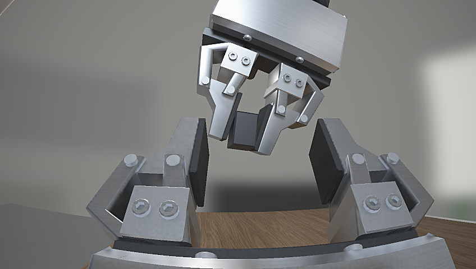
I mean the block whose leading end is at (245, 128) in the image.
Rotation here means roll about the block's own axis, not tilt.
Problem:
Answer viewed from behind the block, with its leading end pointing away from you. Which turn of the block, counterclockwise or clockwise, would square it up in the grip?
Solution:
counterclockwise
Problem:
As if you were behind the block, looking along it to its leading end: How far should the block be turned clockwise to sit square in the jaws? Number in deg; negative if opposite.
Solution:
-12
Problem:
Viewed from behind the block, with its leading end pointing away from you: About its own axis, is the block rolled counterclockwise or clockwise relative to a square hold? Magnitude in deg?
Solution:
clockwise, 12°
